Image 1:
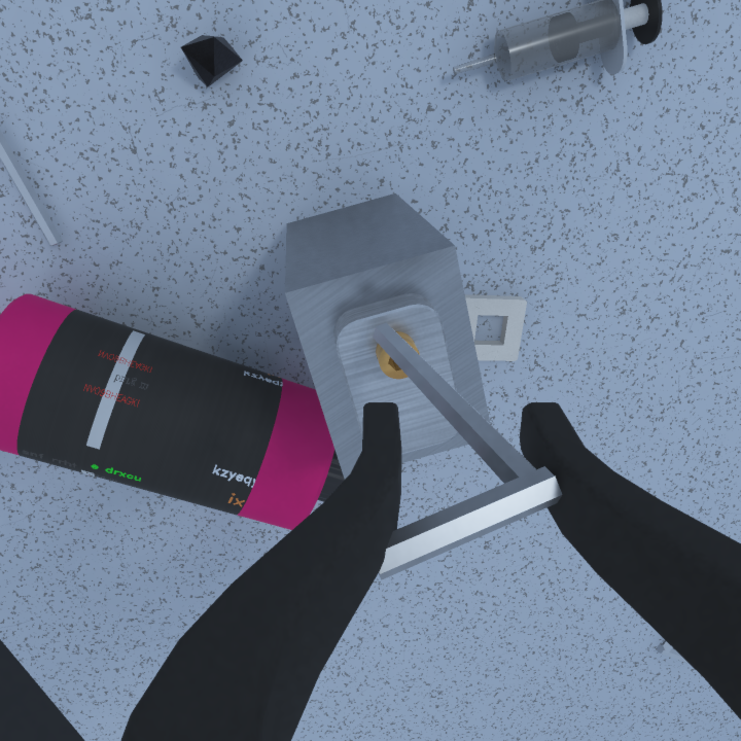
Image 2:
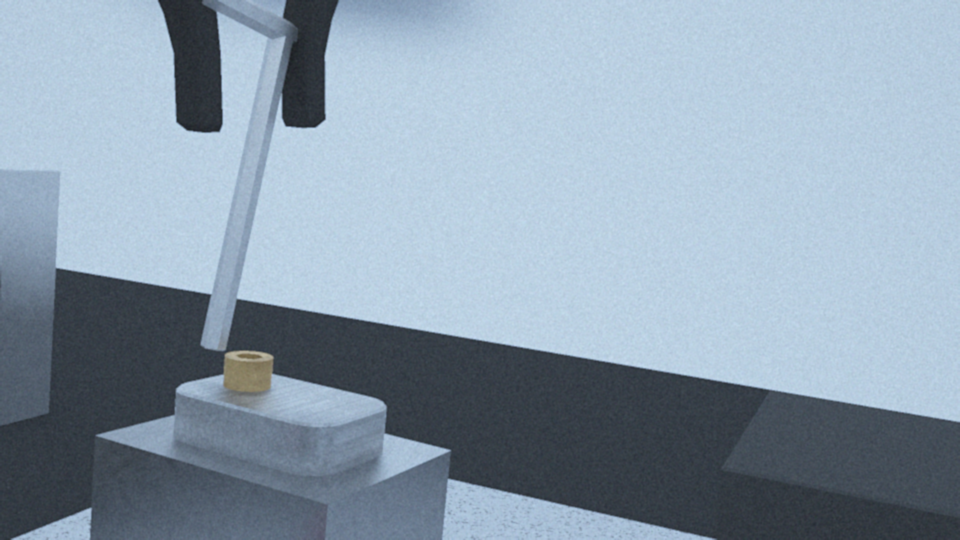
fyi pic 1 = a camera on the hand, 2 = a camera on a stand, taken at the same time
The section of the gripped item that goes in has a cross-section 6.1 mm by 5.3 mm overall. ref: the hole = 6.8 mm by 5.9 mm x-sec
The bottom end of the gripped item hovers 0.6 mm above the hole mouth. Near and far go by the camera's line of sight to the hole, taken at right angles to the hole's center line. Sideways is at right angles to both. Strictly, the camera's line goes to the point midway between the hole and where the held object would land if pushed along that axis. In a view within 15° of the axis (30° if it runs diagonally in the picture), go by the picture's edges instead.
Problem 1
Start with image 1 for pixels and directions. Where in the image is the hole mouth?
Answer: (399, 360)
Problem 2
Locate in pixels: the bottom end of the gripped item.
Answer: (382, 333)
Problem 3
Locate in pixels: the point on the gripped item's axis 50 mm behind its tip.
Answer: (458, 411)
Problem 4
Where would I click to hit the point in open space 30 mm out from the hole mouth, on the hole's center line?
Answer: (419, 407)
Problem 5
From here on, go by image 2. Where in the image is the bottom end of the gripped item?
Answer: (212, 348)
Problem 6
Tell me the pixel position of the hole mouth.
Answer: (249, 356)
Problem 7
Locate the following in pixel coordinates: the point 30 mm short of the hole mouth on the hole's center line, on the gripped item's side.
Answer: (258, 234)
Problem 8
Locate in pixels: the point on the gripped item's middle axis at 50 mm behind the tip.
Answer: (256, 149)
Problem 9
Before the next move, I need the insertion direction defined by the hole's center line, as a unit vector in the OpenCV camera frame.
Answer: [-0.10, 0.99, 0.12]
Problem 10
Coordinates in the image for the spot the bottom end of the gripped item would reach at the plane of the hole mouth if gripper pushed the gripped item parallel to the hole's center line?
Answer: (212, 351)
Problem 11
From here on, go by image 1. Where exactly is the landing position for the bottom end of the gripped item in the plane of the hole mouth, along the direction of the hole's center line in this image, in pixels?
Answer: (382, 332)
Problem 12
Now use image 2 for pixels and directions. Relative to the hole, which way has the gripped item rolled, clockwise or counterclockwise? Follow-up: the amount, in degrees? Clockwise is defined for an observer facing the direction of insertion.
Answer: counterclockwise, 1°
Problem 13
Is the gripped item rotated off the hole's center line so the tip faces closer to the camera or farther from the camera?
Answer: closer
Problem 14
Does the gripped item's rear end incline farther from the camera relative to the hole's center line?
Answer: yes
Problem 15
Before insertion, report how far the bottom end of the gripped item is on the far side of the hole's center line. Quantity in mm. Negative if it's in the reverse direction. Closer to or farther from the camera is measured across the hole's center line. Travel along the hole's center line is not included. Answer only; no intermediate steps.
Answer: 4.0
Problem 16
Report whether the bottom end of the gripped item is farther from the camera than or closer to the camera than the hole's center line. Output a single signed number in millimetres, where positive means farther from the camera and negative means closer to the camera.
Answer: 4.0
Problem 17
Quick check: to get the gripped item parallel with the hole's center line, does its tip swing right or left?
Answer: right
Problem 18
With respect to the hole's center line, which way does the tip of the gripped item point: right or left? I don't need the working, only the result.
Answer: left
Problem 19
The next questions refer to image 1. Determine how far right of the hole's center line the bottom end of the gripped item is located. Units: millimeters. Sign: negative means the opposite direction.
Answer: -1.5
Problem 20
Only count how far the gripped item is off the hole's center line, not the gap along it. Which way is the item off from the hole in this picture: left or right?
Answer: left
